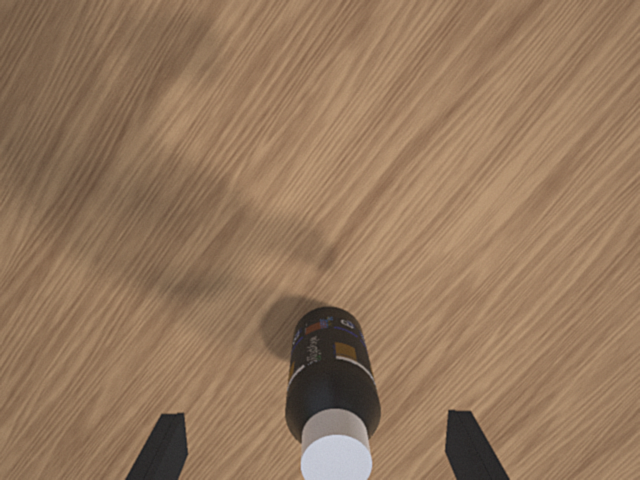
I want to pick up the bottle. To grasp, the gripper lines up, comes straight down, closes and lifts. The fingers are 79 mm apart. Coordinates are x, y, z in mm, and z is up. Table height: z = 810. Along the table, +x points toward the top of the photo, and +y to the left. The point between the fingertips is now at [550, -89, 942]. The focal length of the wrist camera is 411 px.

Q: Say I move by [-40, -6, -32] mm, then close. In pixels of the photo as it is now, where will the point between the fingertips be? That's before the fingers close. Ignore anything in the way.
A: [331, 459]

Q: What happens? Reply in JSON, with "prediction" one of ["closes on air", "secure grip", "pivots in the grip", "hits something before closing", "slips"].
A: {"prediction": "secure grip"}

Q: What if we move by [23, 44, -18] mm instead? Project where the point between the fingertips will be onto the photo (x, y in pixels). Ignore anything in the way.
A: [183, 335]

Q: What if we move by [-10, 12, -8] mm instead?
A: [281, 440]

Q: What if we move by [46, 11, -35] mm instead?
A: [286, 255]

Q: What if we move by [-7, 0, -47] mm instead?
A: [316, 368]
